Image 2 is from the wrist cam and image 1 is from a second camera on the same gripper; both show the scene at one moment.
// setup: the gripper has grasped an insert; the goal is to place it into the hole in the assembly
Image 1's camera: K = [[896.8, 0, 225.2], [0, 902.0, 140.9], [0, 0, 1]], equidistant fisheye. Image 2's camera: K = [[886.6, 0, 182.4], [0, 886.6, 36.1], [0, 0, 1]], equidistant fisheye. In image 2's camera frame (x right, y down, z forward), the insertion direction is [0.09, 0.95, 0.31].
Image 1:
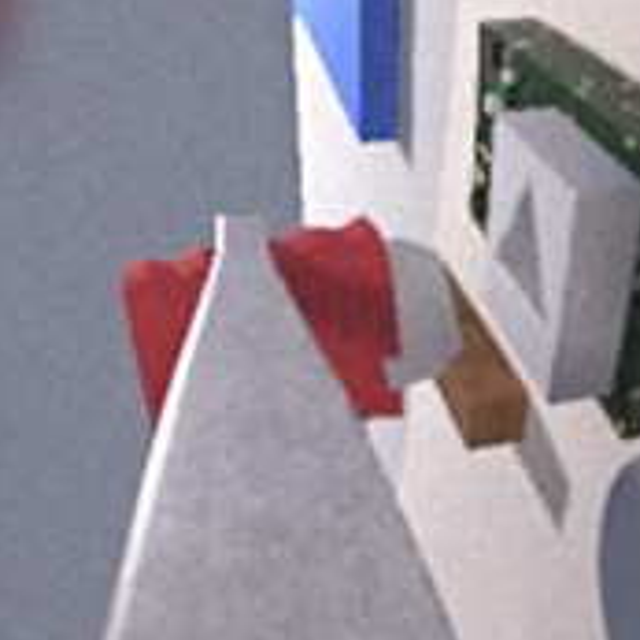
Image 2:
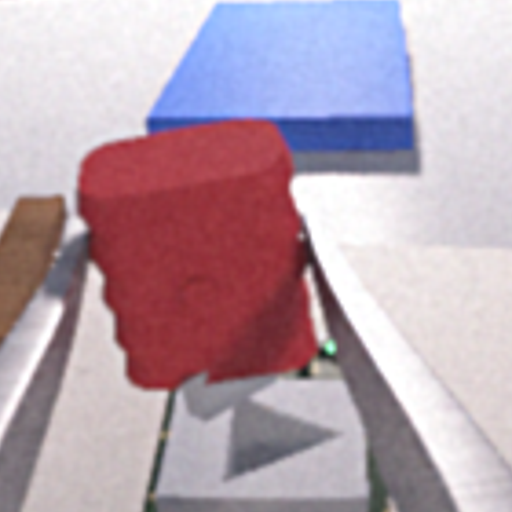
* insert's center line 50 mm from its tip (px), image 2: (181, 170)
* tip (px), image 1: (443, 302)
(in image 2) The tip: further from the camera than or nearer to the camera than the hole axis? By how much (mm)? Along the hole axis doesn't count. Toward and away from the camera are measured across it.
nearer, 1.1 mm
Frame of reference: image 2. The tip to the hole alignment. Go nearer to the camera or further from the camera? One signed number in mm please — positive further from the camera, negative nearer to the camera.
1.1
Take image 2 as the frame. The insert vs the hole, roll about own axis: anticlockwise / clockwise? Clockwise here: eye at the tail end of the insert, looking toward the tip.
anticlockwise
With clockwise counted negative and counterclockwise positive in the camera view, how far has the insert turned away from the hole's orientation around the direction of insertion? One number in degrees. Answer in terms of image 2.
+8°
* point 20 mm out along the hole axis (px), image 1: (413, 269)
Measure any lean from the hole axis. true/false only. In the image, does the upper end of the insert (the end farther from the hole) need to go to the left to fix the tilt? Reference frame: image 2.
false
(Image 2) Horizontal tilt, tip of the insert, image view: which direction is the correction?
Left
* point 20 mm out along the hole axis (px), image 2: (260, 360)
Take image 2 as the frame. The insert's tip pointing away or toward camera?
away
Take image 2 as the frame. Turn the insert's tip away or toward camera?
toward
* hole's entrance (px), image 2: (265, 435)
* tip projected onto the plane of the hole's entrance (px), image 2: (233, 442)
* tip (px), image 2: (229, 388)
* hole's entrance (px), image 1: (522, 255)
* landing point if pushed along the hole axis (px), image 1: (522, 291)
